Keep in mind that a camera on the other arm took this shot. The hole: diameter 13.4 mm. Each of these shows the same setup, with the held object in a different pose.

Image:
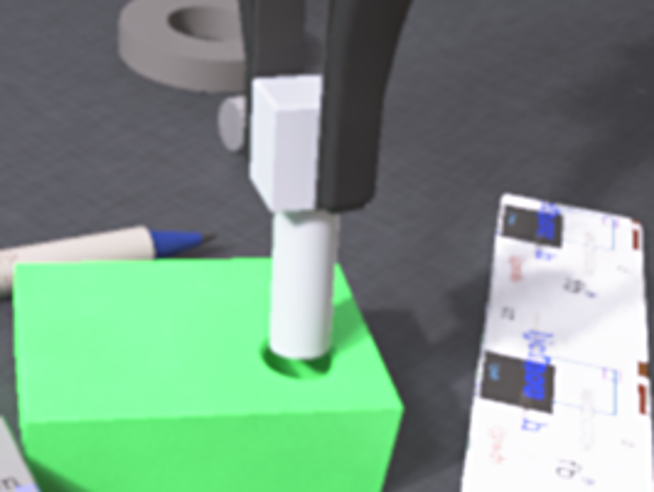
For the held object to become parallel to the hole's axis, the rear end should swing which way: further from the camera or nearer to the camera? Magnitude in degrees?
nearer, 8°
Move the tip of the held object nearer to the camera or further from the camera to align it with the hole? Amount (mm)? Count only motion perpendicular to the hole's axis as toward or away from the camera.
nearer, 2.0 mm
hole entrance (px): (298, 355)
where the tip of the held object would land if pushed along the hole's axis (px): (299, 348)

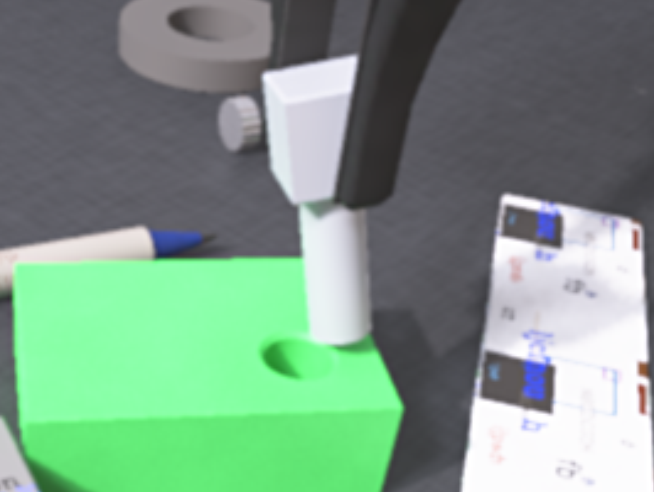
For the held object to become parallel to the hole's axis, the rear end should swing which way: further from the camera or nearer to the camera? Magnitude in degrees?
nearer, 5°
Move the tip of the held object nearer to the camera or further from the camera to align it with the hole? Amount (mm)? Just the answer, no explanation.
nearer, 5.2 mm
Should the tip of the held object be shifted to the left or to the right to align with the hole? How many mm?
left, 6.7 mm
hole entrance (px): (298, 355)
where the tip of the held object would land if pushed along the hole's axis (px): (336, 345)

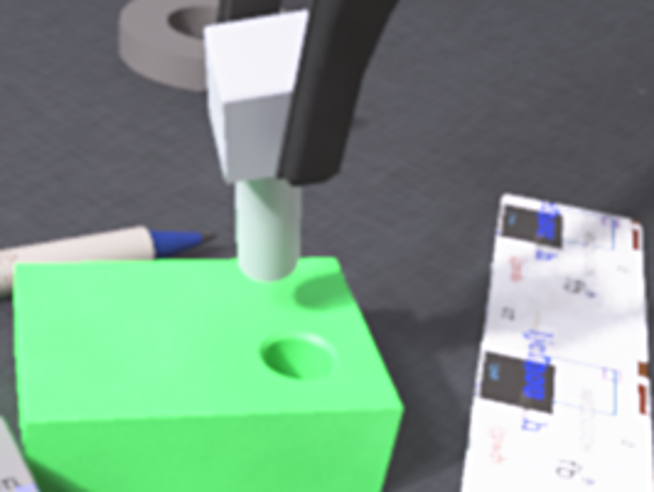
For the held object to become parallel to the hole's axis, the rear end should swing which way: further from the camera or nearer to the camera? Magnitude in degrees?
further, 18°
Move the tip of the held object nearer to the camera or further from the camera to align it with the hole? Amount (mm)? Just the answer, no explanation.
nearer, 10.4 mm
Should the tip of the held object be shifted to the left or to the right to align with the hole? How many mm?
right, 8.6 mm
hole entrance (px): (298, 355)
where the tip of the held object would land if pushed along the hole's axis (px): (260, 317)

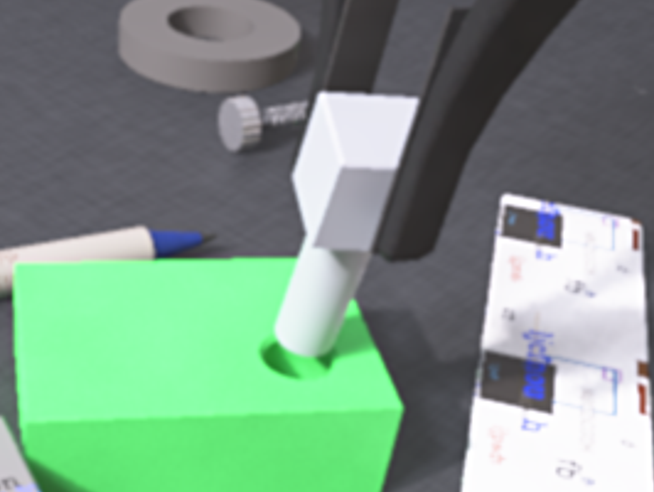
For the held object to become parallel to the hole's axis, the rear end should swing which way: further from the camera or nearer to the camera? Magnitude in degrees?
further, 11°
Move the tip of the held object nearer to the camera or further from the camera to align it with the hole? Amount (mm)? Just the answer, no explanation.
nearer, 1.9 mm
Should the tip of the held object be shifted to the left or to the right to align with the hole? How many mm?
left, 0.4 mm
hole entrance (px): (298, 355)
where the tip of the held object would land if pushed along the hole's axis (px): (301, 349)

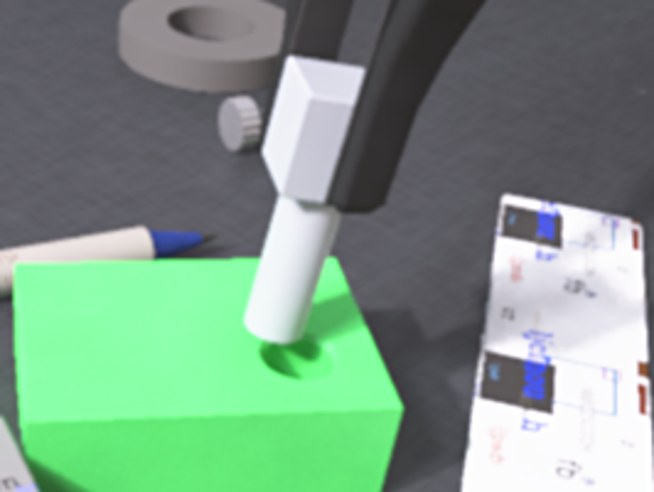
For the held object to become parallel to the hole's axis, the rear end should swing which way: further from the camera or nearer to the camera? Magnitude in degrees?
nearer, 5°
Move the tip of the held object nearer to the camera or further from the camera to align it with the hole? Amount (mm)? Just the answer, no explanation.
nearer, 3.2 mm
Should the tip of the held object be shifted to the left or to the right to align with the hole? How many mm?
right, 5.6 mm
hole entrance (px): (298, 355)
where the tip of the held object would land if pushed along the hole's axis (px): (271, 340)

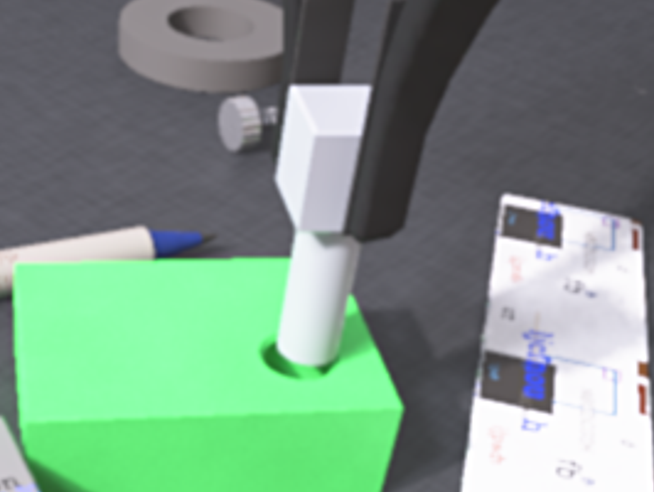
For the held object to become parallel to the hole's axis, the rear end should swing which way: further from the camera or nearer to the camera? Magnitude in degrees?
0°
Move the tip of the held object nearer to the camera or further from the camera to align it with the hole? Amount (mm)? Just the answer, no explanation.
nearer, 1.0 mm
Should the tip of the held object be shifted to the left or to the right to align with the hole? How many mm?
left, 1.3 mm
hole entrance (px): (298, 355)
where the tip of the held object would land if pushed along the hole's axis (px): (306, 353)

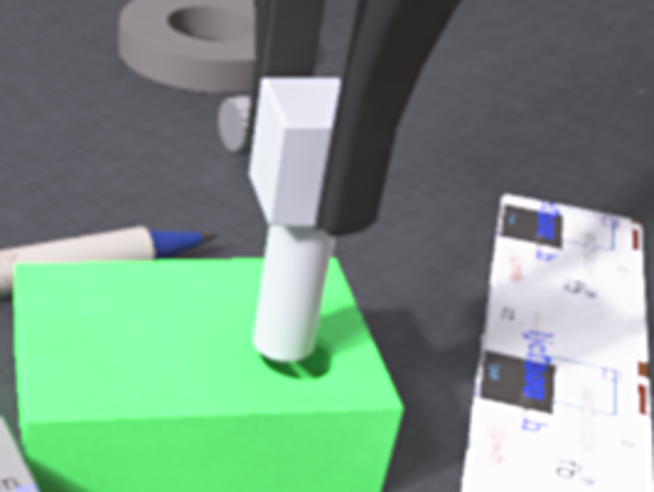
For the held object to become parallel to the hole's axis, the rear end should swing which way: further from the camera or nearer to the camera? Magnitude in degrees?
0°
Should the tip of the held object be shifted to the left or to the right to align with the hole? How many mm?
right, 3.3 mm
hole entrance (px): (298, 355)
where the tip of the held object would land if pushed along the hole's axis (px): (281, 353)

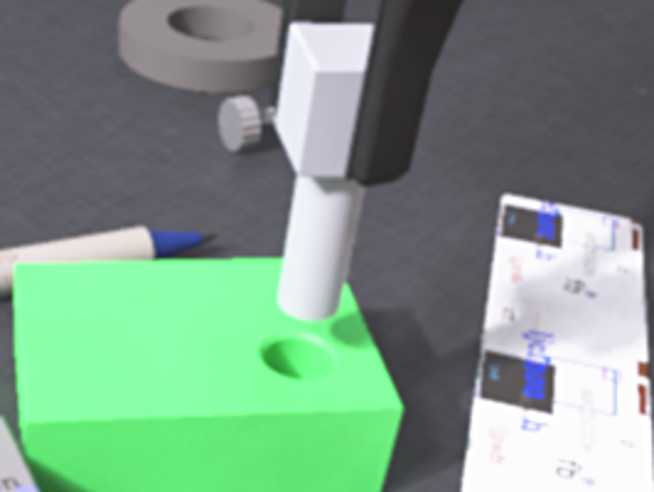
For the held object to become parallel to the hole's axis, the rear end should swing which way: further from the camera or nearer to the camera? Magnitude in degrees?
0°
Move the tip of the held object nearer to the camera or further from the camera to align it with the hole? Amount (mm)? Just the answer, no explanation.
0.0 mm
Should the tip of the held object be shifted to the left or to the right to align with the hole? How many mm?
0.0 mm
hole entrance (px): (298, 355)
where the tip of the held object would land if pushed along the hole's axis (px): (298, 355)
